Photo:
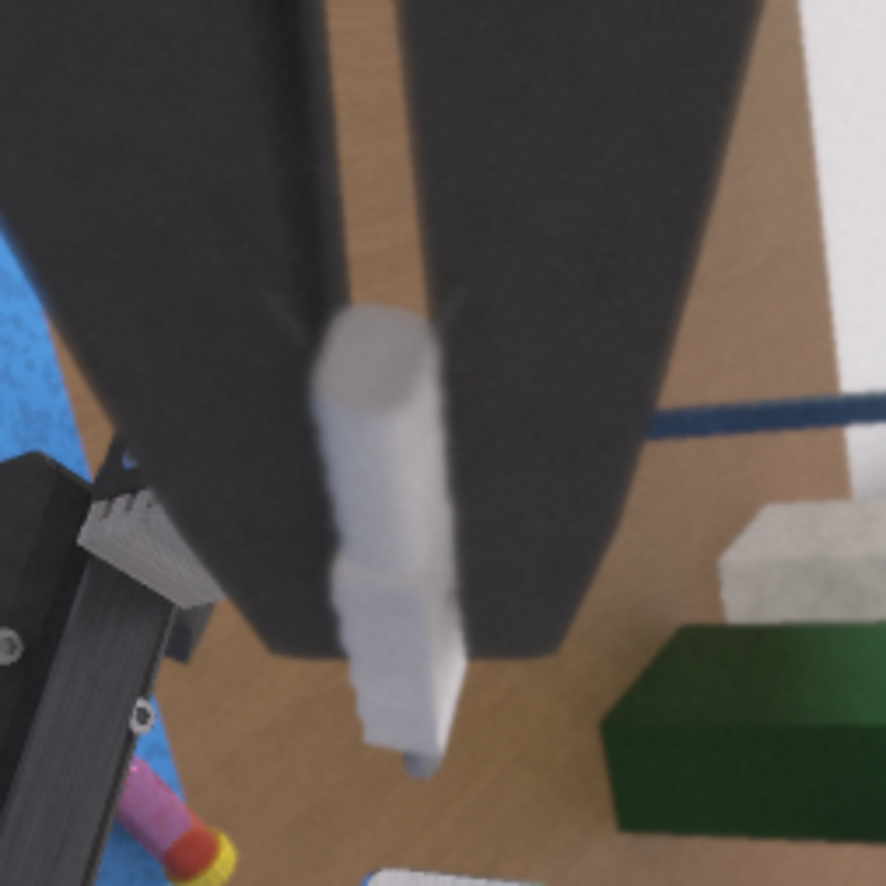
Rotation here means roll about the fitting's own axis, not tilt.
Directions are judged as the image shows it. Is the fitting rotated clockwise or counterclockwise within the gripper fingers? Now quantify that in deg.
clockwise, 11°
